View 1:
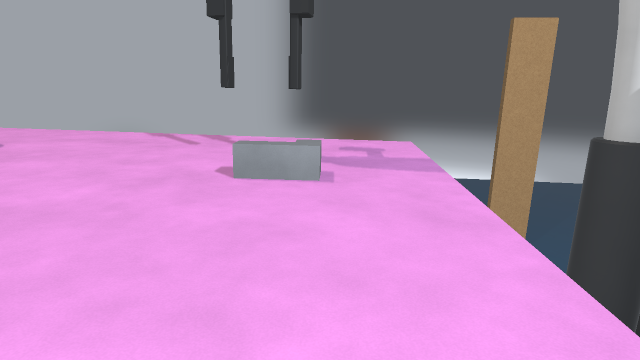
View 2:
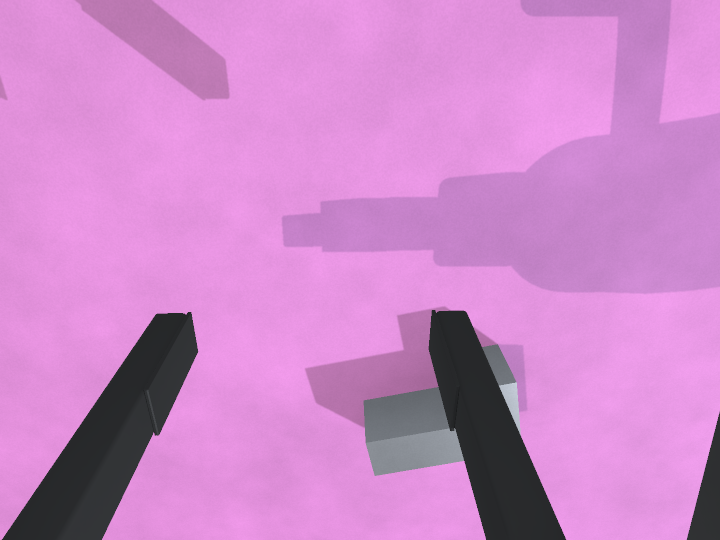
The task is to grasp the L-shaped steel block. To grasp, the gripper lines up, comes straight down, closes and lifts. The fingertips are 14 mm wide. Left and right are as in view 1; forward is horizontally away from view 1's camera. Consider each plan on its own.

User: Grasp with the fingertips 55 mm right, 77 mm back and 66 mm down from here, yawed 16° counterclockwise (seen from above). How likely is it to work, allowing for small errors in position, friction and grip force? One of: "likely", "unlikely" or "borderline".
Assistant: likely

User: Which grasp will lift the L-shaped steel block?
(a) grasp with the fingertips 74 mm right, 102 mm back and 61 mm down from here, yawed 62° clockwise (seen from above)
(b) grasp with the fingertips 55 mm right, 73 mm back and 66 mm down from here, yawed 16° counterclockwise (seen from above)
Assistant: (b)

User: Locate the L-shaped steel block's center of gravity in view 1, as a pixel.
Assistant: [285, 159]

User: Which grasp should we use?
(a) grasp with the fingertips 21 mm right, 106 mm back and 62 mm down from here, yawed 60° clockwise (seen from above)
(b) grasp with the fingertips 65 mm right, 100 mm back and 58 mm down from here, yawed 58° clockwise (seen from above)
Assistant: (a)

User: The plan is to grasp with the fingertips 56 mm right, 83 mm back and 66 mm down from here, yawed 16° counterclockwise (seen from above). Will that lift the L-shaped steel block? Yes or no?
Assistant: Yes
